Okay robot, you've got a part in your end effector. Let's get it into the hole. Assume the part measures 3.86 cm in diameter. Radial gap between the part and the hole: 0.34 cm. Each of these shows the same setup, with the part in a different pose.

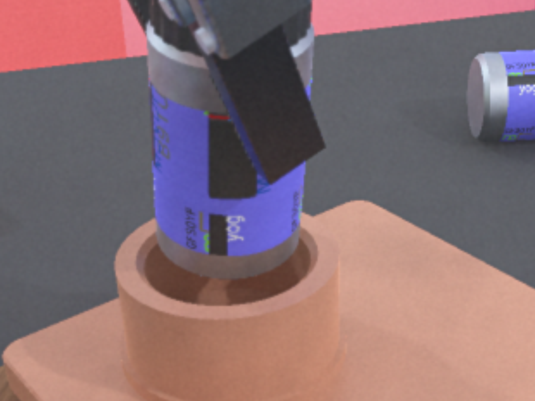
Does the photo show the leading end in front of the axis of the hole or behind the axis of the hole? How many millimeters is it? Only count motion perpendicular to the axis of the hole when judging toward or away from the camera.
behind, 3.9 mm

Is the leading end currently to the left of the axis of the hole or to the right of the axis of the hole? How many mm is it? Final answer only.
right, 0.6 mm

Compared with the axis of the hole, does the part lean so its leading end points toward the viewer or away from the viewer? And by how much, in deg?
away, 8 degrees
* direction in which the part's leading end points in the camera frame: [-0.02, 0.75, 0.66]

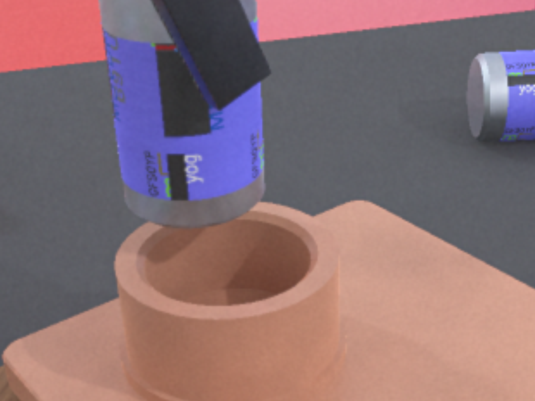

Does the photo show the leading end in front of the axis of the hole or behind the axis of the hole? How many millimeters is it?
behind, 14.2 mm

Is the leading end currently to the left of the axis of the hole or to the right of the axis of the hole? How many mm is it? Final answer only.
left, 7.3 mm

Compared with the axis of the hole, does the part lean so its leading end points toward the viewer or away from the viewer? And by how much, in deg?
0 degrees
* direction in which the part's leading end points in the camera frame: [0.05, 0.84, 0.55]

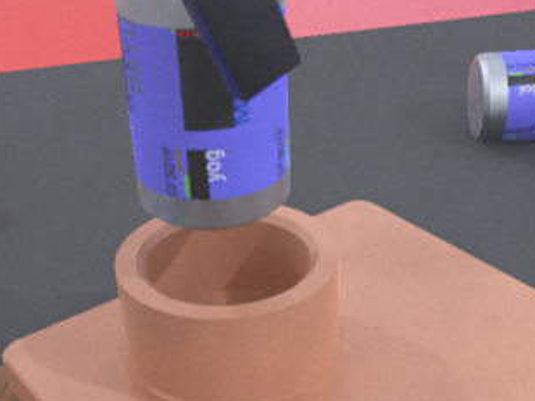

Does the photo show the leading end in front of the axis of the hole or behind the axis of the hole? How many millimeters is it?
in front, 2.4 mm

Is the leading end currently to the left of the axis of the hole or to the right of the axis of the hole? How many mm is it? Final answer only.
left, 1.9 mm

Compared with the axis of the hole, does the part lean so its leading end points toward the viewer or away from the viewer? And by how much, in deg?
0 degrees
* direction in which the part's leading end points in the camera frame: [0.05, 0.84, 0.54]

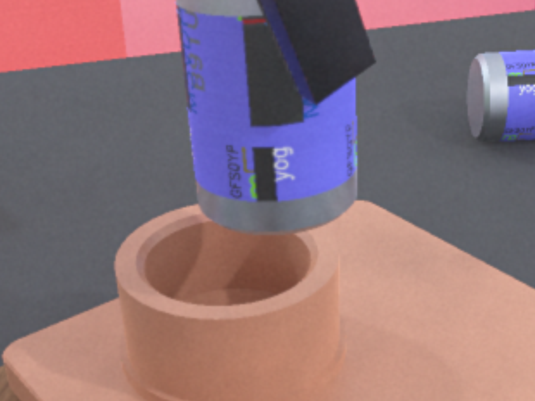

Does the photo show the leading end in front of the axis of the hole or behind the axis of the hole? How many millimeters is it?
in front, 14.6 mm

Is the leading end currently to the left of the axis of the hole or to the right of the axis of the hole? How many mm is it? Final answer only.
right, 13.8 mm

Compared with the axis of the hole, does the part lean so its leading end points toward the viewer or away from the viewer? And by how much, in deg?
toward, 3 degrees
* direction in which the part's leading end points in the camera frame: [0.08, 0.87, 0.49]

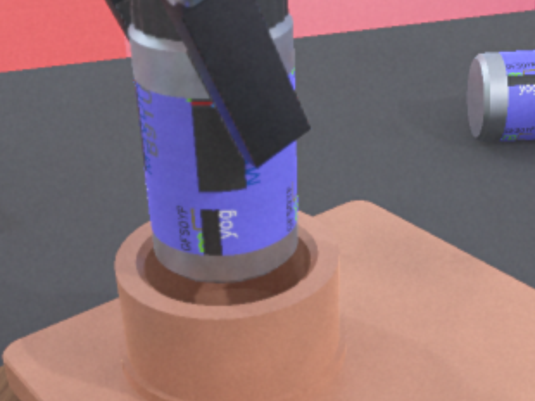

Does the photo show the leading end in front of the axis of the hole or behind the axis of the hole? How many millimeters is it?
0.0 mm

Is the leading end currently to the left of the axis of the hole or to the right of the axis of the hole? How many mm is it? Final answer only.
0.0 mm

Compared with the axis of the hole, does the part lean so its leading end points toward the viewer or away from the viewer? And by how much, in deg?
0 degrees
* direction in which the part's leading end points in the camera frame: [0.05, 0.84, 0.55]
